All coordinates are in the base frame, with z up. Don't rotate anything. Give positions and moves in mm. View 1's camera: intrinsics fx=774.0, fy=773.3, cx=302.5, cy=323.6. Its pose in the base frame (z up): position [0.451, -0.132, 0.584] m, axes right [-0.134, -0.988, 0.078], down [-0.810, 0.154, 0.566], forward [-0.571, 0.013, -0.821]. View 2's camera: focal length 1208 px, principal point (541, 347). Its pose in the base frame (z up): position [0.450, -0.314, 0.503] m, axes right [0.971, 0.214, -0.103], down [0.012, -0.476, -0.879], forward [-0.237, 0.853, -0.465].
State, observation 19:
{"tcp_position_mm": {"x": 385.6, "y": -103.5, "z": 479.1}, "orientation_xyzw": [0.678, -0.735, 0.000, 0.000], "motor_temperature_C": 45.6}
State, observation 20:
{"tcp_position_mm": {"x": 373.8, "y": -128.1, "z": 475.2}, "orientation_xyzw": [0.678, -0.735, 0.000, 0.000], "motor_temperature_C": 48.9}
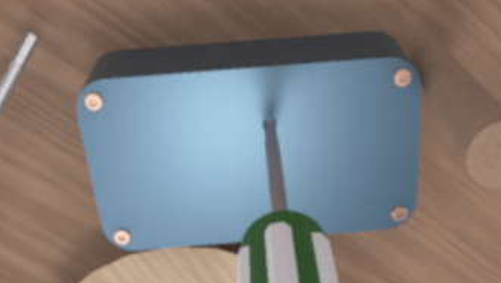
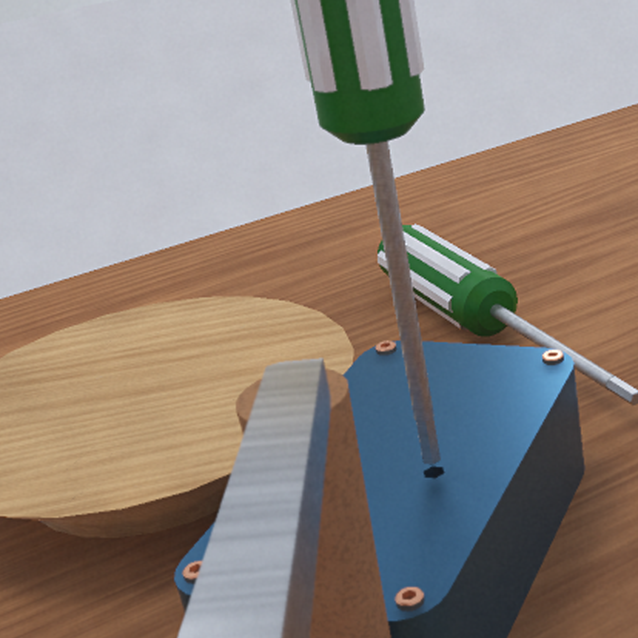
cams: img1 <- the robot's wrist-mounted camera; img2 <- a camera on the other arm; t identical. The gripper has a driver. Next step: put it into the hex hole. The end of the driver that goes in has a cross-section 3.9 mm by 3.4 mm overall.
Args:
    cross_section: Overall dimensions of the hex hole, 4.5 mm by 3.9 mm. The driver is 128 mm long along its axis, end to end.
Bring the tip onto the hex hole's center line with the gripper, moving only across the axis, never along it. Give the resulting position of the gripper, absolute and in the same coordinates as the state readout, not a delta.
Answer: {"x": 373.8, "y": -128.1, "z": 475.2}
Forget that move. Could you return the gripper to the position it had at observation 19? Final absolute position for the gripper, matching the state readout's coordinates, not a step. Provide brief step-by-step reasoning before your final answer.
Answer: Now at {"x": 373.8, "y": -128.1, "z": 475.2}
Move by {"x": 11.8, "y": 24.6, "z": 3.9}
x: 373.8 + 11.8 = 385.6
y: -128.1 + 24.6 = -103.5
z: 475.2 + 3.9 = 479.1
Final answer: {"x": 385.6, "y": -103.5, "z": 479.1}
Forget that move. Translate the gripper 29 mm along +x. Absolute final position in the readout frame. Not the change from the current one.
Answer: {"x": 402.8, "y": -128.1, "z": 475.2}
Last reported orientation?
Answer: [0.678, -0.735, 0.000, 0.000]
